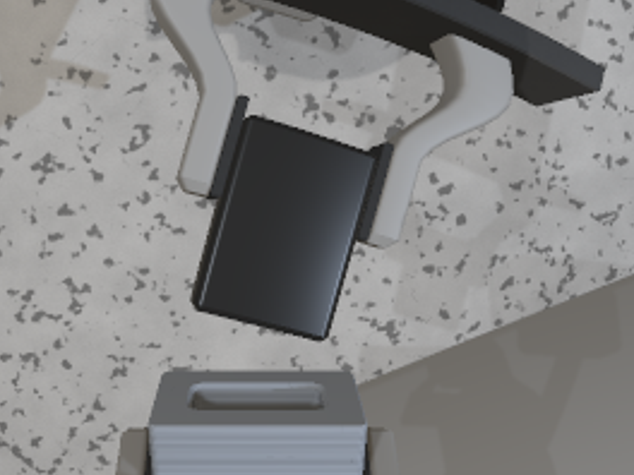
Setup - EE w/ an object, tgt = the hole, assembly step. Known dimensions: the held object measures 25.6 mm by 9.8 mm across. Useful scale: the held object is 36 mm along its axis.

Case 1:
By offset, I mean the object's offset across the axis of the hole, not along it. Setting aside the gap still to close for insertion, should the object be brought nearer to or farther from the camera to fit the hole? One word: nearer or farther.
farther
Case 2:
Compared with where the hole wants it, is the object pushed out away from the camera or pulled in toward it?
Pulled in
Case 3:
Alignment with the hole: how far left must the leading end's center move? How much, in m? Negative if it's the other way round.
-0.0001
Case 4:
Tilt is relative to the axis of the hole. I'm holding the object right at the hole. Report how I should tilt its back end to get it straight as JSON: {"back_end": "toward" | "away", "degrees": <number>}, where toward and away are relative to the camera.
{"back_end": "toward", "degrees": 16}
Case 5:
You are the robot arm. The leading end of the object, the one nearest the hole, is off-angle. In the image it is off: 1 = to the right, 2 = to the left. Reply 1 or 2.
2
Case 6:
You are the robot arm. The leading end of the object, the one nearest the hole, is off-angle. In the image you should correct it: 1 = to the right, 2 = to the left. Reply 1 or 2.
1
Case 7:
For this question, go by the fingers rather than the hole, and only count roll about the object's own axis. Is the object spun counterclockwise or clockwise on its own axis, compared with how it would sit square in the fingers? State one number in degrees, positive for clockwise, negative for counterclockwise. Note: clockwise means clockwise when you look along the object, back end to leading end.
0
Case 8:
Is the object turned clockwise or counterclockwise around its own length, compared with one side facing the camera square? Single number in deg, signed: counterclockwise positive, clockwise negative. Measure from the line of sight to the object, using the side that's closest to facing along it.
+11
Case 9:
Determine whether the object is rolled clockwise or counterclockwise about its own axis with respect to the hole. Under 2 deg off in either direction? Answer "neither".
Counterclockwise
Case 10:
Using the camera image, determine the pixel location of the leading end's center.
(256, 324)
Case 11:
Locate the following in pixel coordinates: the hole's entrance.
(257, 395)
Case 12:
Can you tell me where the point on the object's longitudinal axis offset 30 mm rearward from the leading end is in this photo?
(300, 168)
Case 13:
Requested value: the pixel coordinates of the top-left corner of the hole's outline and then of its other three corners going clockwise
(194, 385), (320, 385), (324, 407), (190, 407)
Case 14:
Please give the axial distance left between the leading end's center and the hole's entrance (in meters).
0.0164 m
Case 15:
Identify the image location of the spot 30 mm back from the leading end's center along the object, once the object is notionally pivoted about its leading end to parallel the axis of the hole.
(256, 162)
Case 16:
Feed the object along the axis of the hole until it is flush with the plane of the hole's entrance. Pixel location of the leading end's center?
(257, 403)
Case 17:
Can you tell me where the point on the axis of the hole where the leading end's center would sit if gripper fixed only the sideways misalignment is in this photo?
(257, 318)
